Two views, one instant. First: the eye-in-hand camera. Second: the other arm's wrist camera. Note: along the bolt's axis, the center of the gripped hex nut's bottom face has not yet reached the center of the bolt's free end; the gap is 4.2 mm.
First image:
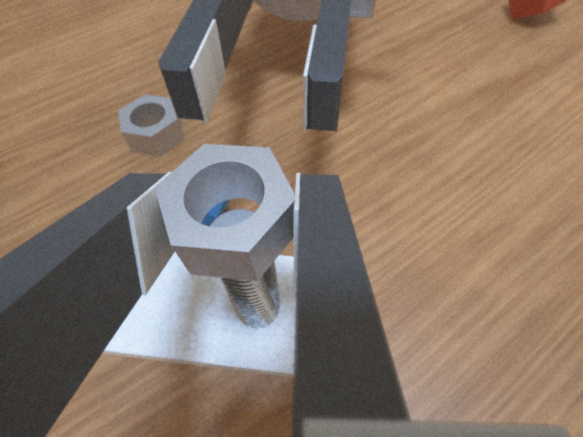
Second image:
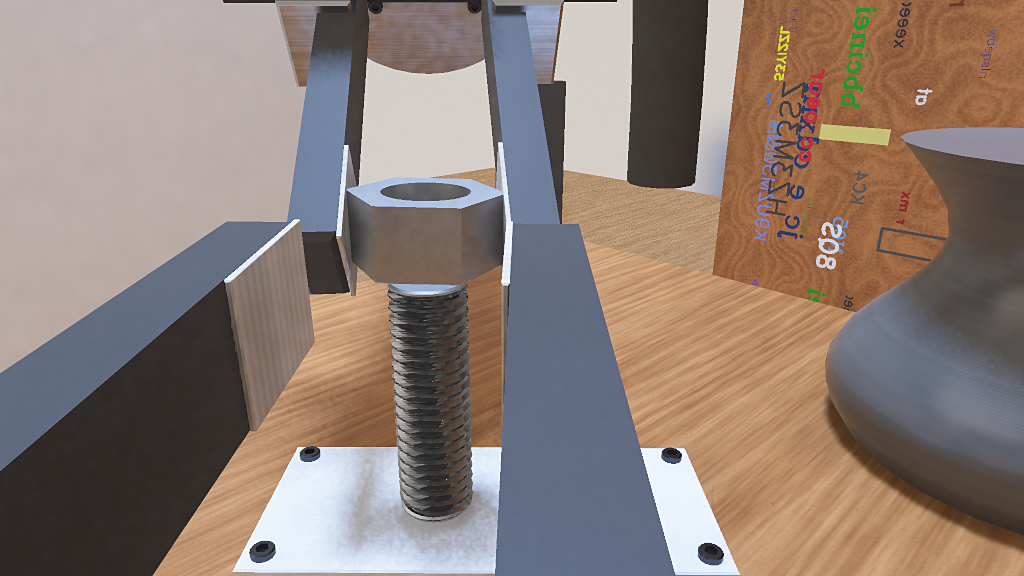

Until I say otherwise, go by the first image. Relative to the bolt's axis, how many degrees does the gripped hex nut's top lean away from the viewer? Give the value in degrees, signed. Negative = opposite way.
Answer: 1

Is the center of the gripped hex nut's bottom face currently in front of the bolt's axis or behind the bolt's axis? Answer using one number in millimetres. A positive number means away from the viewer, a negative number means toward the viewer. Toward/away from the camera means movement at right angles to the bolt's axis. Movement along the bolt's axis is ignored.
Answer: 0.2

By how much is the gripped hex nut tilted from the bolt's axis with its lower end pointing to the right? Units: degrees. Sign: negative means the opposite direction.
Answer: 1

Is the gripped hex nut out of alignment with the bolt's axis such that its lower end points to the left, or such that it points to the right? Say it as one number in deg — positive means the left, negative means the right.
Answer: -1
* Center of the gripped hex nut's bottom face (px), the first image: (235, 227)
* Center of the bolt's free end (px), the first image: (237, 234)
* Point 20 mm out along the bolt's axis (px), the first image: (226, 195)
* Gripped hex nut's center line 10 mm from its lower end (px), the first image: (229, 207)
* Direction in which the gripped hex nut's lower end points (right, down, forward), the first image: [0.05, 0.54, 0.84]
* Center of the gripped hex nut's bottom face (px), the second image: (427, 262)
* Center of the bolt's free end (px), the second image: (427, 278)
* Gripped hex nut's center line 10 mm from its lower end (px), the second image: (426, 221)
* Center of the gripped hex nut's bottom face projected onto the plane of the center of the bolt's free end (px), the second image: (427, 278)
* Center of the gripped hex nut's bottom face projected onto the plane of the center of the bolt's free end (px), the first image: (237, 234)
